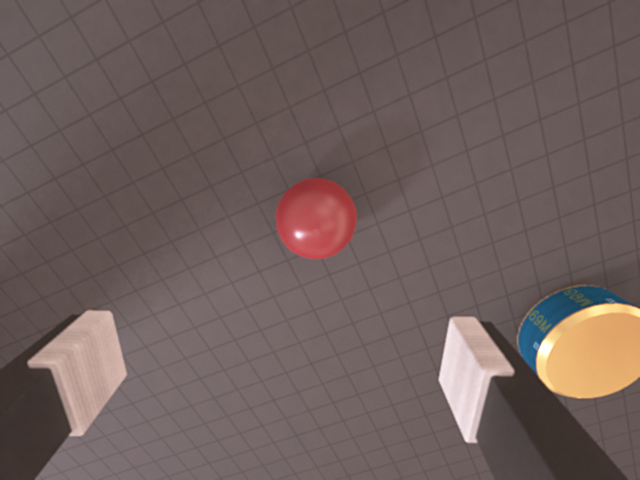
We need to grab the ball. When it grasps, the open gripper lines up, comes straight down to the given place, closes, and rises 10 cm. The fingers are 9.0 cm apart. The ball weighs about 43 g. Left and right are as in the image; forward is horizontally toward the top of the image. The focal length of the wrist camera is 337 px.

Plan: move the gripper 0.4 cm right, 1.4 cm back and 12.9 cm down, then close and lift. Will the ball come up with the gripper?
Yes.

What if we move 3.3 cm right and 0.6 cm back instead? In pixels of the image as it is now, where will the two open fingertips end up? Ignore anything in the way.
(239, 362) and (555, 367)

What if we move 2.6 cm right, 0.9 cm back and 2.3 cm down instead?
(235, 322) and (491, 326)

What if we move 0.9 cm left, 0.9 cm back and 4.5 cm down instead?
(163, 292) and (381, 295)
